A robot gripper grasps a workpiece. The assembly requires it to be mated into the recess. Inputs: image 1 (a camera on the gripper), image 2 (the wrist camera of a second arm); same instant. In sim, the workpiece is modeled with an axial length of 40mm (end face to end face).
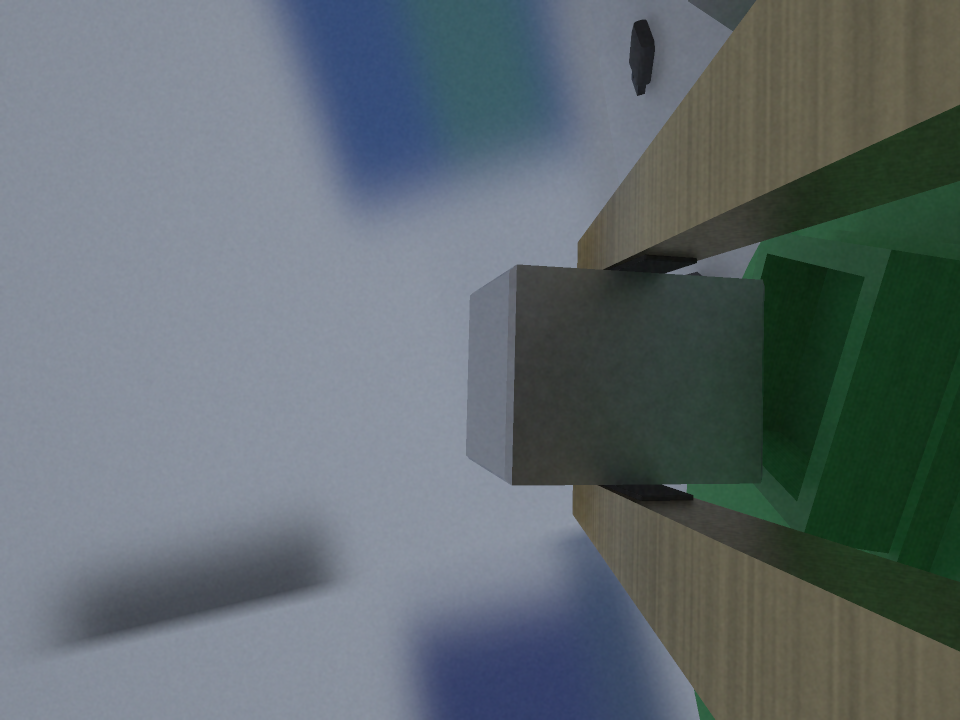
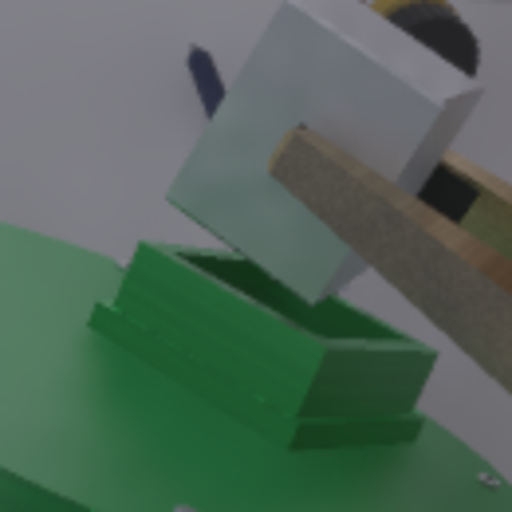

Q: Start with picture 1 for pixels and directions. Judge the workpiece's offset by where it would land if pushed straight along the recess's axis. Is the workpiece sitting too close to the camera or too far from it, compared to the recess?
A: Too far

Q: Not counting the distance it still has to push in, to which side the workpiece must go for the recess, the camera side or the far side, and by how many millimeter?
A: To the camera side, 7.1 mm.

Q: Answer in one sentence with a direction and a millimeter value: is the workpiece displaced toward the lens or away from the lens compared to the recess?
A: It is displaced 7.1 mm away from the lens.

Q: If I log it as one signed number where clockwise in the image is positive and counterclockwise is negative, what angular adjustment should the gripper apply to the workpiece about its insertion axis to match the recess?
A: 17°

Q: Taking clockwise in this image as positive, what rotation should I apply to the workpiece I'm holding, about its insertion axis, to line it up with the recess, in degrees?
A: +17°

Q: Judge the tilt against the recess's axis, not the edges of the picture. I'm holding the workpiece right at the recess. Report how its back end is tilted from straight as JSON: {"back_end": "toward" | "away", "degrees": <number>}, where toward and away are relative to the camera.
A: {"back_end": "toward", "degrees": 12}

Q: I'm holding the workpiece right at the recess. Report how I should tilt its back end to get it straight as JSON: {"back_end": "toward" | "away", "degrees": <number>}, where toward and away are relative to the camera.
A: {"back_end": "away", "degrees": 12}

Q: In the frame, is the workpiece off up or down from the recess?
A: down

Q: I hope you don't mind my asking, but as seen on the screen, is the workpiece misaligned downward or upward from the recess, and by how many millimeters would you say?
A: Downward, 4.5 mm

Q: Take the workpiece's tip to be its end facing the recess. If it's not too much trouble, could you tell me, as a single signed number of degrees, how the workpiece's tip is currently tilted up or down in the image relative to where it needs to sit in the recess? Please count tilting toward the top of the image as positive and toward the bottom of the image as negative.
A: +6°
